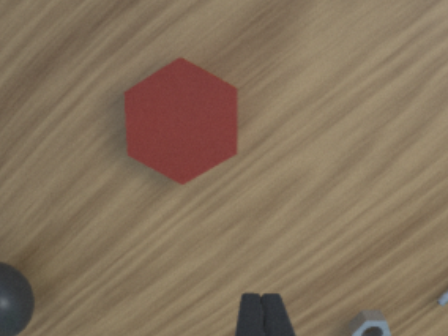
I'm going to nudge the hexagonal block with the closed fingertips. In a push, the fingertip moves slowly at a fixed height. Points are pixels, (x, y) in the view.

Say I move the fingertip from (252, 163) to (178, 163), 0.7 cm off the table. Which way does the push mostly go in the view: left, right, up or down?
left

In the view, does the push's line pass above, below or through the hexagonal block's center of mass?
Below it

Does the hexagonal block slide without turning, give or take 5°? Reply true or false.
false
